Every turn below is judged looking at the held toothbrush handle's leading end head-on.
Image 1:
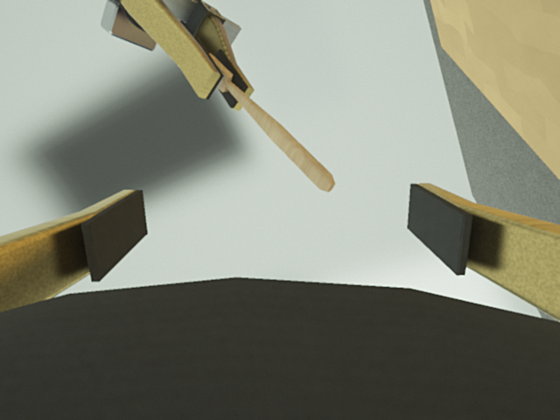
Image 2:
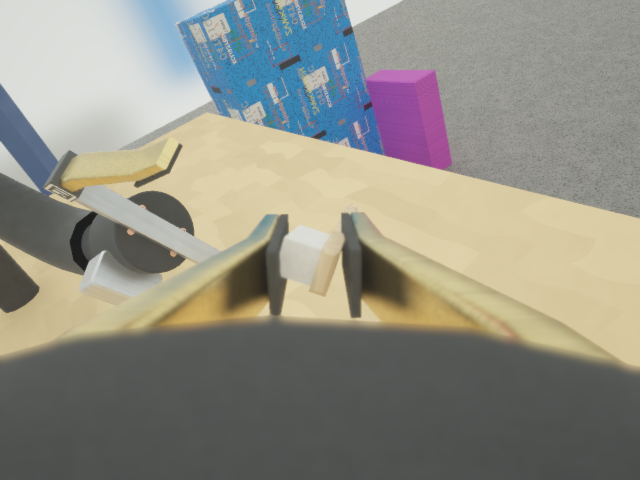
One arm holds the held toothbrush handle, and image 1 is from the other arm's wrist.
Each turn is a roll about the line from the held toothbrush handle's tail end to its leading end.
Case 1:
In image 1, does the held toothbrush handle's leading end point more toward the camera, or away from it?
Toward
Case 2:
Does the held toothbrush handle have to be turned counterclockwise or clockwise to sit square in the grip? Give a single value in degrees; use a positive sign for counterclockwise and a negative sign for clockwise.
-18
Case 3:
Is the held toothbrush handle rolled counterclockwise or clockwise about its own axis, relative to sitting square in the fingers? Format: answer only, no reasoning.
Counterclockwise
